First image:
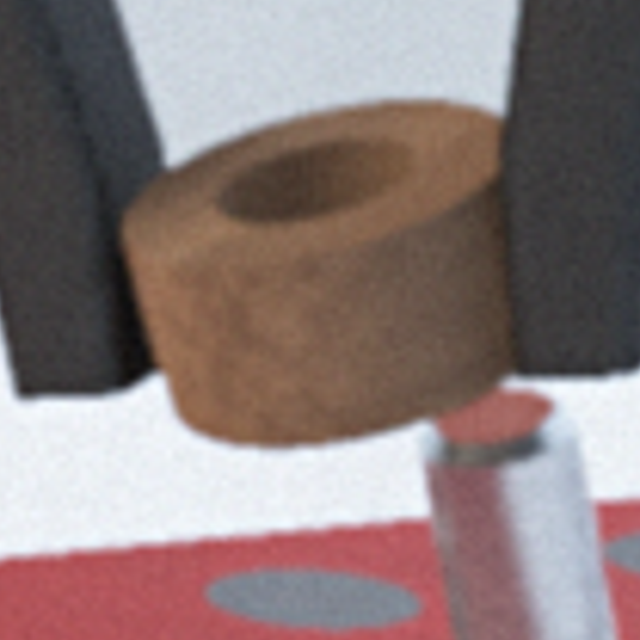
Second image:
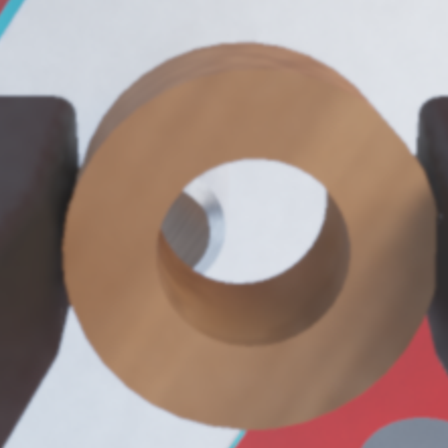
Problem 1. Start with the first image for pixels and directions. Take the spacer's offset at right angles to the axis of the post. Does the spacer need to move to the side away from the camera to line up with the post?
Yes
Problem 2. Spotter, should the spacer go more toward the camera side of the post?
No
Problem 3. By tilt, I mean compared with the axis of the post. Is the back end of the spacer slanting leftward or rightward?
It slants leftward.
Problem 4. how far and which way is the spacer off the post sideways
8.4 mm left
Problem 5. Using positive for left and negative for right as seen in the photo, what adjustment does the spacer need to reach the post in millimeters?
-8.4 mm
